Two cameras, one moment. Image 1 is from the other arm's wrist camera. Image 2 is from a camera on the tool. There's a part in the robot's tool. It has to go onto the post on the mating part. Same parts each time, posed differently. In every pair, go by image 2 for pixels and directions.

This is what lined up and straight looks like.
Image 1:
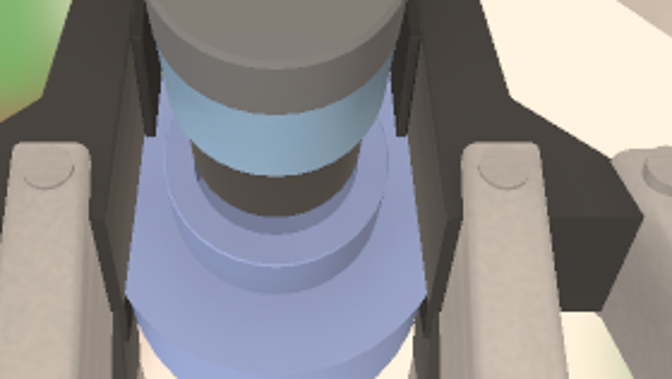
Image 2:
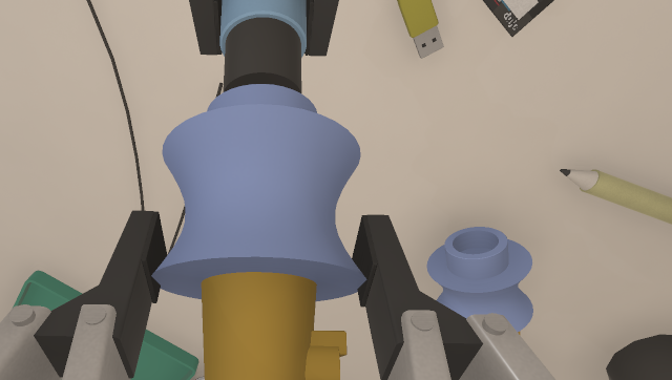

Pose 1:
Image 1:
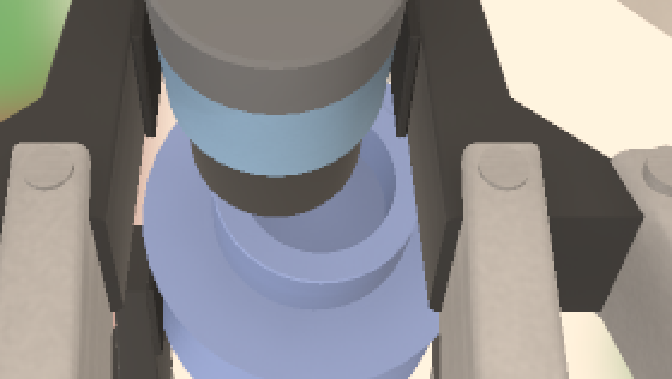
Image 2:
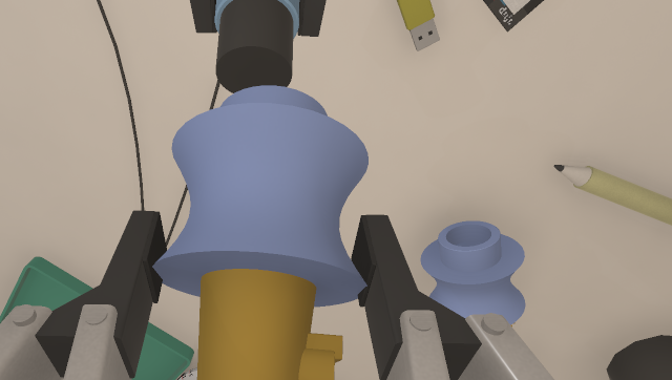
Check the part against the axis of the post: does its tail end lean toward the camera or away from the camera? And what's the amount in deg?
1.0° toward
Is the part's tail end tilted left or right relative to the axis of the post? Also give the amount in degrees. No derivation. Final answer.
2.3° left
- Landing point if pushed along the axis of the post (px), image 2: (274, 75)
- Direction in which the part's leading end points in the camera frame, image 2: [0.09, -0.95, 0.31]

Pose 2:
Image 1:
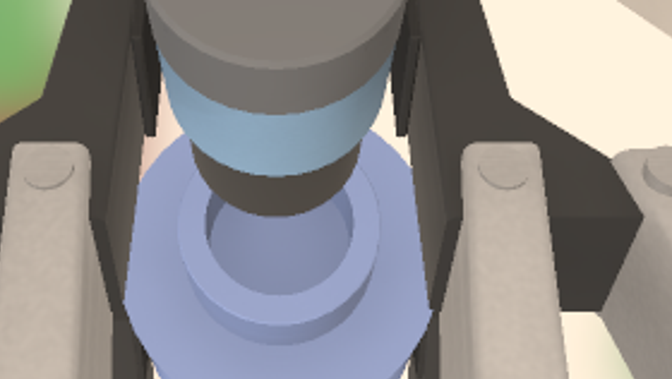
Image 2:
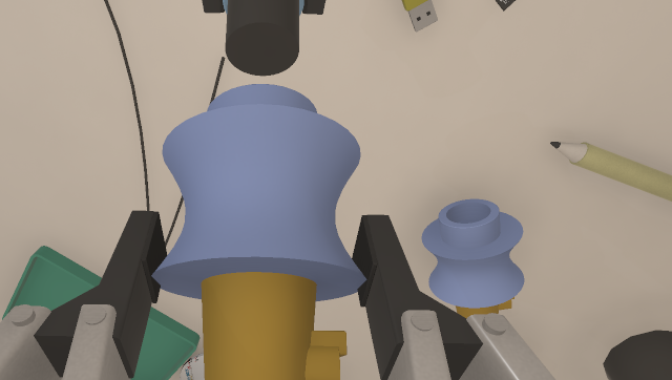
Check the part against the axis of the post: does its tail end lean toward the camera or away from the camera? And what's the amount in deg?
0.0°
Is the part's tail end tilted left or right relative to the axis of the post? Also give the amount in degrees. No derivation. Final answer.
0.4° right
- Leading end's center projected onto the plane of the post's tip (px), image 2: (263, 44)
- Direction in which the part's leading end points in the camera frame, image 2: [0.02, -0.96, 0.29]

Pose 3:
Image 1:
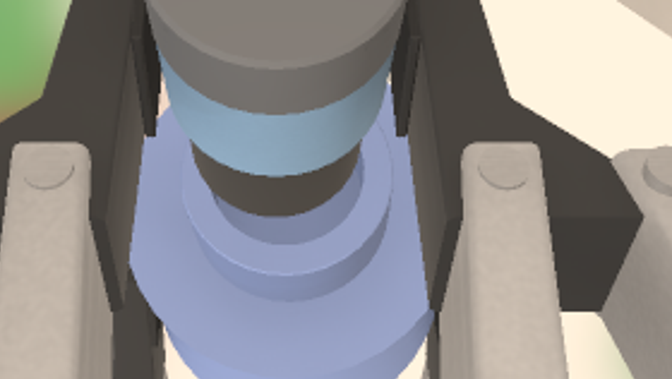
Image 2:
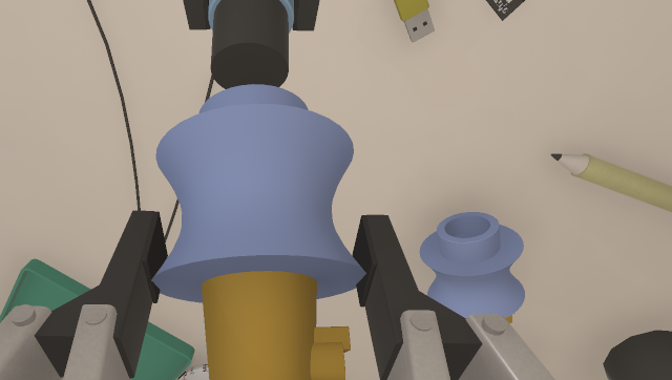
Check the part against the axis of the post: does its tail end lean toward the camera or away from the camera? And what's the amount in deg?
0.7° toward
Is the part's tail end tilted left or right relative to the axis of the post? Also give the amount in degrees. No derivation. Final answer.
2.8° right
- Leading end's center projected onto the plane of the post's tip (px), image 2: (254, 74)
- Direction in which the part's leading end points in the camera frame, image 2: [-0.03, -0.95, 0.30]
